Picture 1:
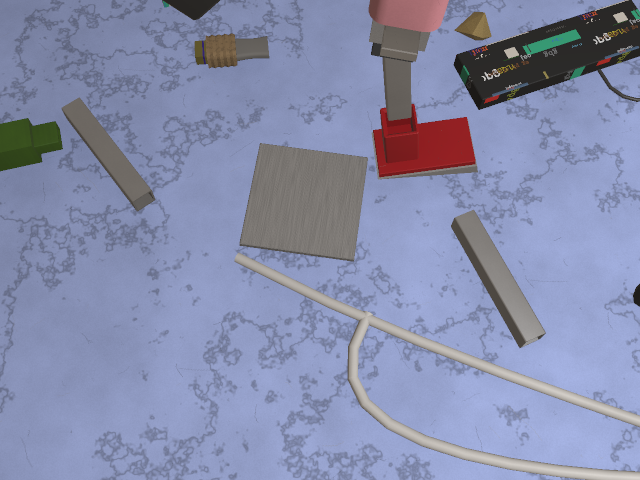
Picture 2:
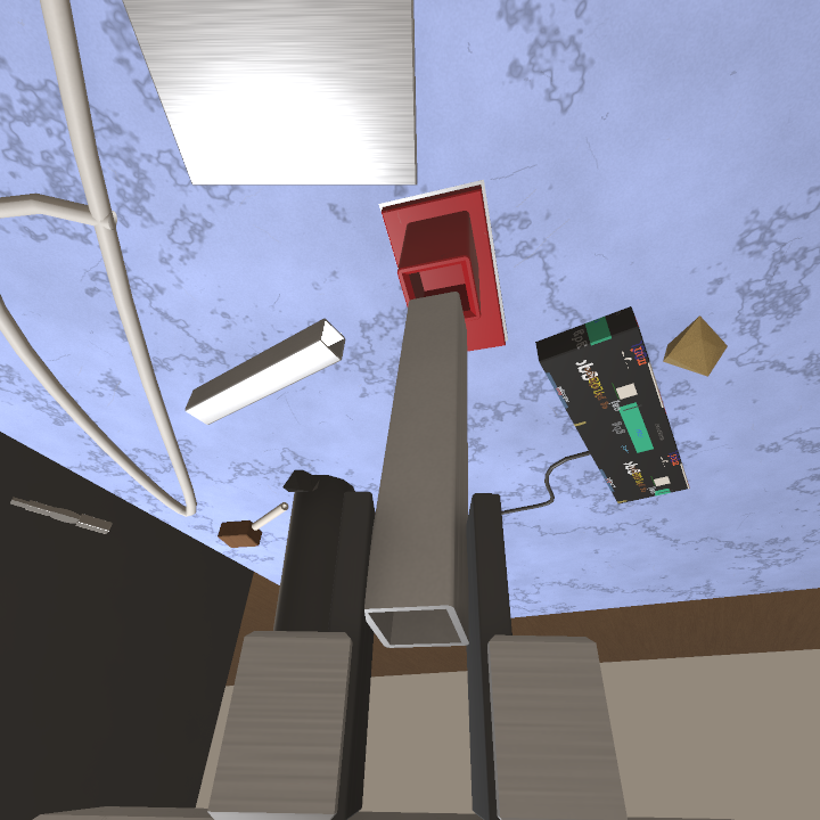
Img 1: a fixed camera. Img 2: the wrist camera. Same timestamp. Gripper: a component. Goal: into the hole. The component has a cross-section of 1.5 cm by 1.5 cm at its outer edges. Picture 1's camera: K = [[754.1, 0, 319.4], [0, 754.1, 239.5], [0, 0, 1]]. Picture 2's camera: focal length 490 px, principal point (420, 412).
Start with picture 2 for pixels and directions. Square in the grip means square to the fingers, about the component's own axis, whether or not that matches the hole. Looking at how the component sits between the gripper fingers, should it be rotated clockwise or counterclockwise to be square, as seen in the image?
Clockwise
